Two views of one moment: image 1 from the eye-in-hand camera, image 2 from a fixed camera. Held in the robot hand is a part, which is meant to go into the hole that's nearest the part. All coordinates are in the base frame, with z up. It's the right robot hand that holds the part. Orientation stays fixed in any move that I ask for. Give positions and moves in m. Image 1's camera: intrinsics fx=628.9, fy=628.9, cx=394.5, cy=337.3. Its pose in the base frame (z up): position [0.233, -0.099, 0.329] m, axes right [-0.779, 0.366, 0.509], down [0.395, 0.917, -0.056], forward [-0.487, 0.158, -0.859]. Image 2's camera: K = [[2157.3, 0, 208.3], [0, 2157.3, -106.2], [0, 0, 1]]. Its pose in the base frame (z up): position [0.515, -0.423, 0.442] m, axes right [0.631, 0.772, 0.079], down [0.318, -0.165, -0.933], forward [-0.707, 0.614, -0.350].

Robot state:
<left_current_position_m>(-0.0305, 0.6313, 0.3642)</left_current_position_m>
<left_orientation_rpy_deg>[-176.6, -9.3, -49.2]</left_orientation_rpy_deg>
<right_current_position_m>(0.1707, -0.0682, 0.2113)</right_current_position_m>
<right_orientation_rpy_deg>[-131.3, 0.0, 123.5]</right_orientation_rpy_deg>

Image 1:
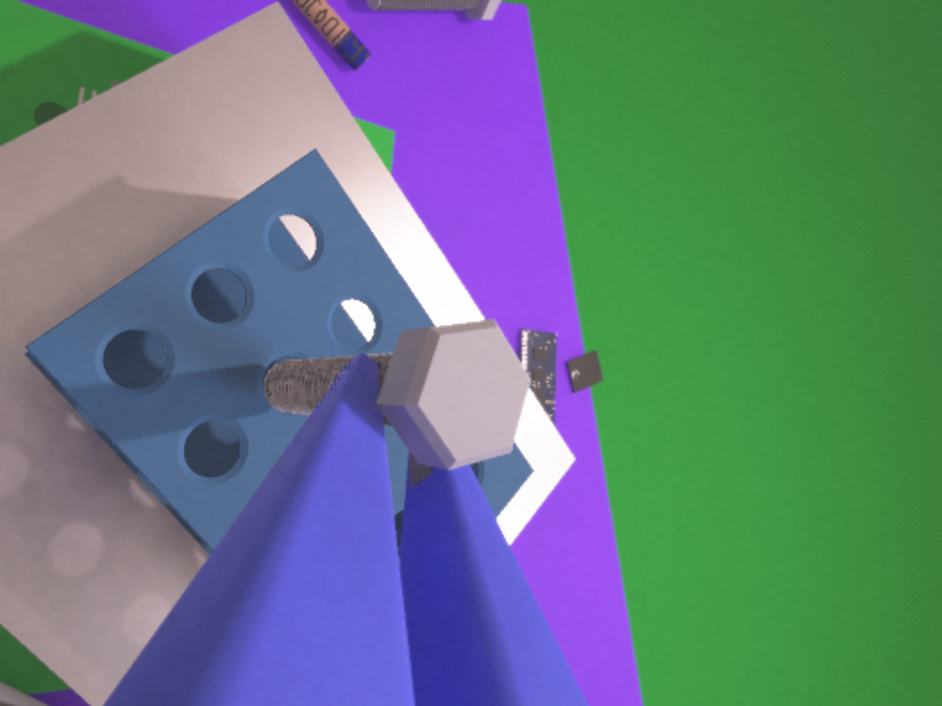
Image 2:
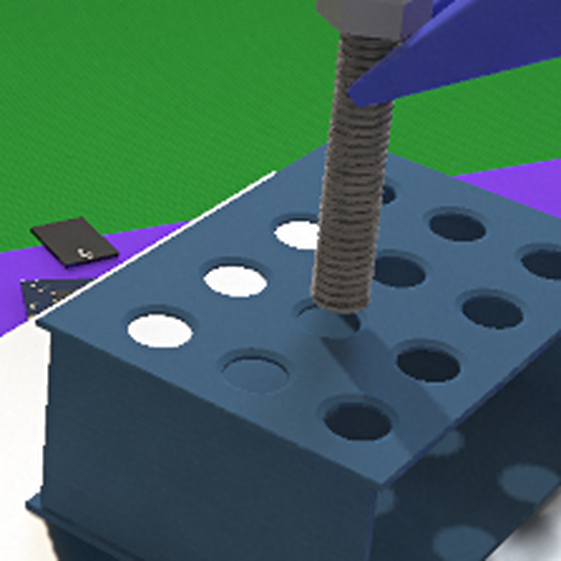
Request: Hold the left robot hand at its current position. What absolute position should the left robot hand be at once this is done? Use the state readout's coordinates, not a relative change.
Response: (-0.0305, 0.6313, 0.3642)
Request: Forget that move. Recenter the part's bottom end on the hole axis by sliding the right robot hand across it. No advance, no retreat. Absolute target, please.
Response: (0.1673, -0.0677, 0.2113)
